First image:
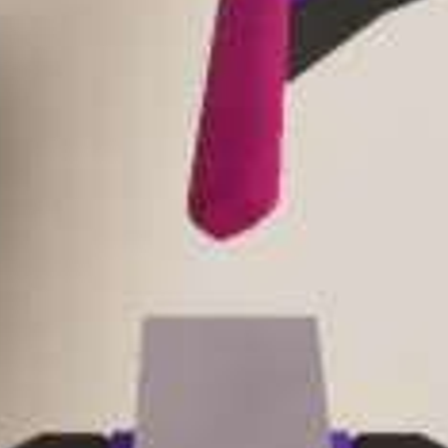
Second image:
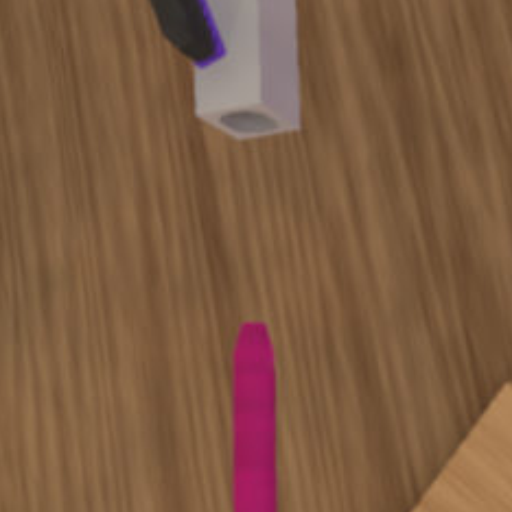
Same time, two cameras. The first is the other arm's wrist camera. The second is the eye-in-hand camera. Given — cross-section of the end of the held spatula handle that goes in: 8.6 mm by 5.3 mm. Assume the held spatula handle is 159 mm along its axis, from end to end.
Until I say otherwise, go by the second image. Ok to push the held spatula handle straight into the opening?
Not yet. Swing the held spatula handle's rear end 3 degrees away from the camera, pivoting on its leading end. Roll it 26 degrees counterclockwise, as seen from its rear end. Then slide it straight in.
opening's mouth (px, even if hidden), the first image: [229, 377]
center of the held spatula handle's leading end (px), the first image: [231, 218]
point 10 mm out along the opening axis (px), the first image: [228, 312]
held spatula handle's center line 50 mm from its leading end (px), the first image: [250, 27]
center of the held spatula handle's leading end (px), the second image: [253, 325]
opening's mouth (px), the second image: [249, 122]
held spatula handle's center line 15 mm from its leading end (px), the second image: [254, 441]
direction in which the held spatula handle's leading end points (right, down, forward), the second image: [0.00, -0.98, 0.19]
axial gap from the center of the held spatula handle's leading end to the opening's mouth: 27.3 mm
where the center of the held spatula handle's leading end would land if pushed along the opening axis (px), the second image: [247, 122]
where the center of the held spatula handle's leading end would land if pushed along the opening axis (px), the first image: [234, 379]

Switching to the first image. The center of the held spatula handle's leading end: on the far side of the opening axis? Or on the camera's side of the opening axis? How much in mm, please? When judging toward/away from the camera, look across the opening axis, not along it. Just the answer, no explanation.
far side, 0.1 mm

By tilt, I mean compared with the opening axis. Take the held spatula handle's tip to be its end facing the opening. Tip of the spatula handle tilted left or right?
Left
